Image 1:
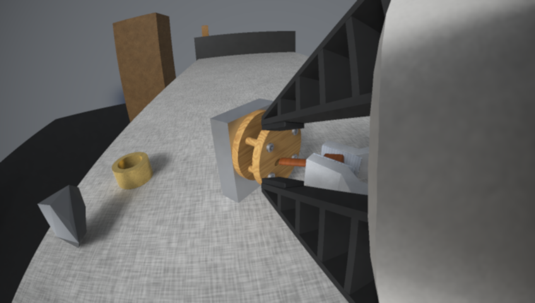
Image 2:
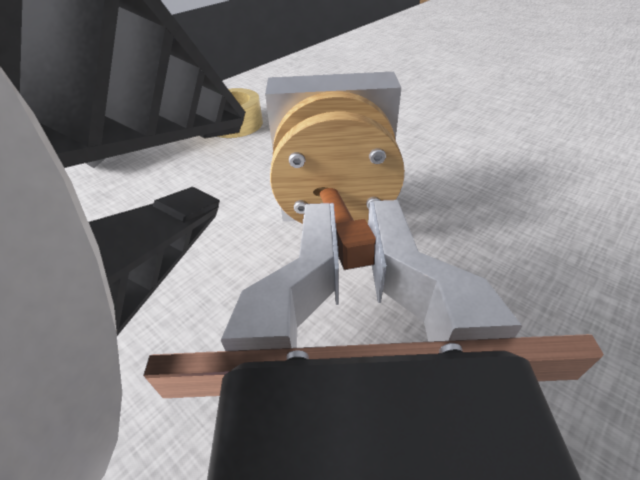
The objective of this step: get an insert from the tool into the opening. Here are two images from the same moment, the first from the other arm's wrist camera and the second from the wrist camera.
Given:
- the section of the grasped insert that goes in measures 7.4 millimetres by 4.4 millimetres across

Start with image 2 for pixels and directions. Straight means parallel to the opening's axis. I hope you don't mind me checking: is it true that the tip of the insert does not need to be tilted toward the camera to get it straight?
No
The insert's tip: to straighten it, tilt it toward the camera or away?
Toward, by 8°.
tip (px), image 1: (281, 161)
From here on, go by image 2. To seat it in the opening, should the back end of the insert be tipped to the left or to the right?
left
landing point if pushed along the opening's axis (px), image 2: (328, 191)
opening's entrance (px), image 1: (277, 162)
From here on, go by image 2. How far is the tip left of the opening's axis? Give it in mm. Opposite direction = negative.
-2.5
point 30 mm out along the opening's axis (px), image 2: (325, 244)
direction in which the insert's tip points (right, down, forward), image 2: [-0.21, -0.55, 0.81]
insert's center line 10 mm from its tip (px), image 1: (294, 162)
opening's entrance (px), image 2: (322, 191)
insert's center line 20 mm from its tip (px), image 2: (341, 218)
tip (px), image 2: (329, 193)
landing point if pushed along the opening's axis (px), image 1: (279, 160)
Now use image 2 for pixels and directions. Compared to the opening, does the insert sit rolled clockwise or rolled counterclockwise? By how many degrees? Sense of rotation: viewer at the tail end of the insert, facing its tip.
0°
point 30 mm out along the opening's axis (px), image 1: (317, 175)
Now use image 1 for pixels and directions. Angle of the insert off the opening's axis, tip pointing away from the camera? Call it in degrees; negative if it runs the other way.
-3
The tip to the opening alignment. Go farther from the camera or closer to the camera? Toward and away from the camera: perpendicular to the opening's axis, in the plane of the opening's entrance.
closer
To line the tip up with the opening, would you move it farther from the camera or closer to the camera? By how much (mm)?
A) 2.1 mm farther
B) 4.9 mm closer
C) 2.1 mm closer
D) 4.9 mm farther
C
